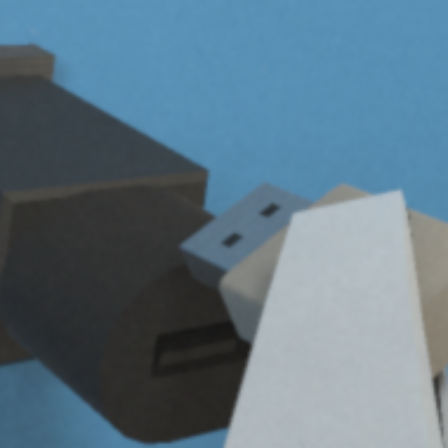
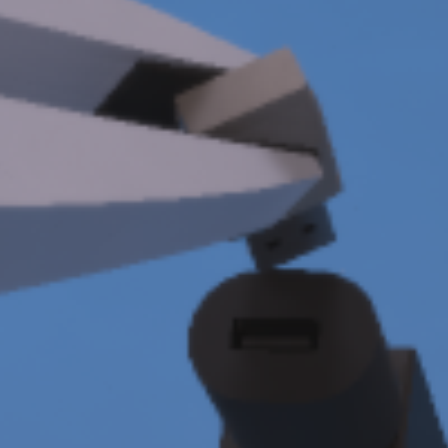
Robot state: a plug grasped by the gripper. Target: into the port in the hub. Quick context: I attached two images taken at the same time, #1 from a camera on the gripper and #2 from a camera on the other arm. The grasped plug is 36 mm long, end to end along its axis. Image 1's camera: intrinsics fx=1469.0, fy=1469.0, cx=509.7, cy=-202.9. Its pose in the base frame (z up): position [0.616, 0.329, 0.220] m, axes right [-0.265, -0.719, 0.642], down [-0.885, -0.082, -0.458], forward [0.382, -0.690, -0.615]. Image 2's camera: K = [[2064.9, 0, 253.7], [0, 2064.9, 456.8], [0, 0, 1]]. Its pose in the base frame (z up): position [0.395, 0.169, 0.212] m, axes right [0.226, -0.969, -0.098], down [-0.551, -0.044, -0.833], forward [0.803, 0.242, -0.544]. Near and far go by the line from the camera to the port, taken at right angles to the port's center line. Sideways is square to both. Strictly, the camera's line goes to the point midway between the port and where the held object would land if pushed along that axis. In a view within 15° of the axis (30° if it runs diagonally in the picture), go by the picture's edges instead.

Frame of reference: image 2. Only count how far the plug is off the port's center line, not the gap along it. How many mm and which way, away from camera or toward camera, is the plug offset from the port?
11.4 mm away from the camera.
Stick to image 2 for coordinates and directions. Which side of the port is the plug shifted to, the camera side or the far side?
The far side, 11.4 mm.
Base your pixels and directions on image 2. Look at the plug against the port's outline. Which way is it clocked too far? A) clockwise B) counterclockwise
B
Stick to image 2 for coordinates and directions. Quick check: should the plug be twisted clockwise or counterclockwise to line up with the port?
clockwise
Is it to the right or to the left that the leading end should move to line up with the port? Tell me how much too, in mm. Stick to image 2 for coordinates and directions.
left, 7.1 mm
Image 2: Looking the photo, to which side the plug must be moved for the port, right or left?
Left
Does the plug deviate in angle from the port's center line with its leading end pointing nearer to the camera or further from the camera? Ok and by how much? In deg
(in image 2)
nearer, 3.9 deg
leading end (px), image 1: [229, 228]
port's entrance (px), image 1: [203, 347]
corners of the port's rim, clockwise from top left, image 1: [156, 334], [254, 316], [248, 359], [150, 380]
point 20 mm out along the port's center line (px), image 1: [308, 424]
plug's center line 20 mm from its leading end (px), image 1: [338, 279]
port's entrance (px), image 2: [275, 334]
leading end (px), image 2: [292, 246]
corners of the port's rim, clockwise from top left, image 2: [233, 316], [321, 319], [316, 352], [228, 349]
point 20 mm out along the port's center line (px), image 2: [244, 267]
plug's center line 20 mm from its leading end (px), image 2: [265, 164]
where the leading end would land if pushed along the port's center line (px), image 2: [293, 248]
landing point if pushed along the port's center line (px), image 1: [226, 227]
